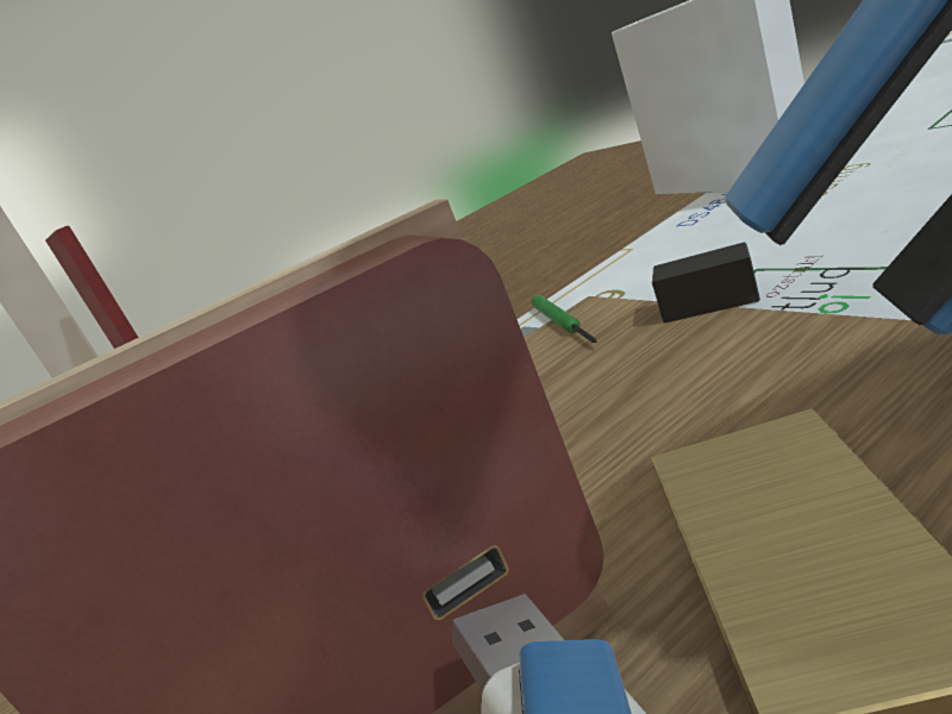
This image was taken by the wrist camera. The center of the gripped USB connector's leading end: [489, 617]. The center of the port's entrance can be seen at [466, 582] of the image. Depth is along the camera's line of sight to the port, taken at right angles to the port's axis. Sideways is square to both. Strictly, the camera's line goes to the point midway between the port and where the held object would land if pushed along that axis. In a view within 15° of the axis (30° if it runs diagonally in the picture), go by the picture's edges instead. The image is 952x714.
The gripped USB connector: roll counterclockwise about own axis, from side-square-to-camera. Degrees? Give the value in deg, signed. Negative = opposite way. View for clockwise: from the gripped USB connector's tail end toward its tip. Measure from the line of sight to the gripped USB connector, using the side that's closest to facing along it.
-29
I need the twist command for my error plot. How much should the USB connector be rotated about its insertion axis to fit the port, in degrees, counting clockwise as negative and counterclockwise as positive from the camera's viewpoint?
21°
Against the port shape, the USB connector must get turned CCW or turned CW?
CCW
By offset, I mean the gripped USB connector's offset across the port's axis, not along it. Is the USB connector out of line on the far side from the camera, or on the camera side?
On the far side from the camera, 3 mm.
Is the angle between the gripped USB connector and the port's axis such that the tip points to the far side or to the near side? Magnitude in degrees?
9 degrees to the near side
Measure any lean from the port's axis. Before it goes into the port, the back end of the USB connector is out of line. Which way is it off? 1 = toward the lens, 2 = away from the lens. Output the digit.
2
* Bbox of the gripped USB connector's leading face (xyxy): [451, 592, 525, 643]
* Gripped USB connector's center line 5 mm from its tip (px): [506, 641]
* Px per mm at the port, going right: 6.8
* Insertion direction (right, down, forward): [-0.42, -0.20, 0.89]
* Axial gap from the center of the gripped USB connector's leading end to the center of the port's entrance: 6 mm
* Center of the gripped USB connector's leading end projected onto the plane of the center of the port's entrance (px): [472, 596]
